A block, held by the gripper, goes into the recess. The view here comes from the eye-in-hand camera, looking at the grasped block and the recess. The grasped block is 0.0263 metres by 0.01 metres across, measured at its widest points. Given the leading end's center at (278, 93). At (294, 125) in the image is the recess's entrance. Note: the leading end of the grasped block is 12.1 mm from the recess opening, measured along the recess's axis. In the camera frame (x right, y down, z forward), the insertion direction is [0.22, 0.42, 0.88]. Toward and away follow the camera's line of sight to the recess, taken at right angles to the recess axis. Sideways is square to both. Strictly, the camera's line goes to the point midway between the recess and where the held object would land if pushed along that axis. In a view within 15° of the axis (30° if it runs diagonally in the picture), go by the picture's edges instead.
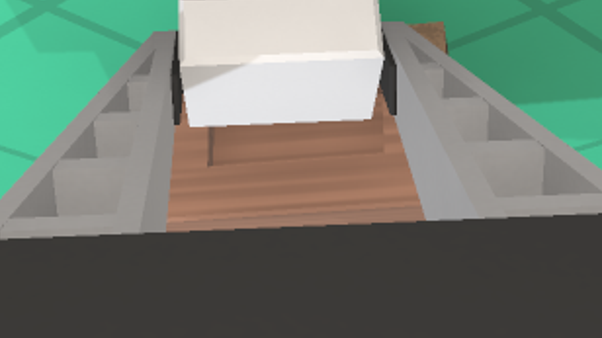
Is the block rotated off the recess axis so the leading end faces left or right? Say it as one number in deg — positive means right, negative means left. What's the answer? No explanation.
-11

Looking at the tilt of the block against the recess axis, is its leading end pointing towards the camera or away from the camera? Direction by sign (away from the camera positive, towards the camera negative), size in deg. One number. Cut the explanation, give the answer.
5

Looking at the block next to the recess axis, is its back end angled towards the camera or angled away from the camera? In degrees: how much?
towards, 5 degrees

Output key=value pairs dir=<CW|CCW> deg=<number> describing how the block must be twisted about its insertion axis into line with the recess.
dir=CW deg=3

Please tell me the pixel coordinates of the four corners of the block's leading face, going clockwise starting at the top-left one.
(193, 71), (360, 64), (364, 116), (195, 124)

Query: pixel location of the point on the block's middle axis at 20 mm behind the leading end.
(279, 31)

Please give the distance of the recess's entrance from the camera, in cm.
17.6 cm

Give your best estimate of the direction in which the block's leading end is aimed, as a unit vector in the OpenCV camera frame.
[0.02, 0.42, 0.91]

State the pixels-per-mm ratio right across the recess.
6.4

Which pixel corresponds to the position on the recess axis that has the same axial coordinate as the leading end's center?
(278, 94)

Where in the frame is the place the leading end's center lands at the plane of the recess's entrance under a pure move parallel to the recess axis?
(293, 125)
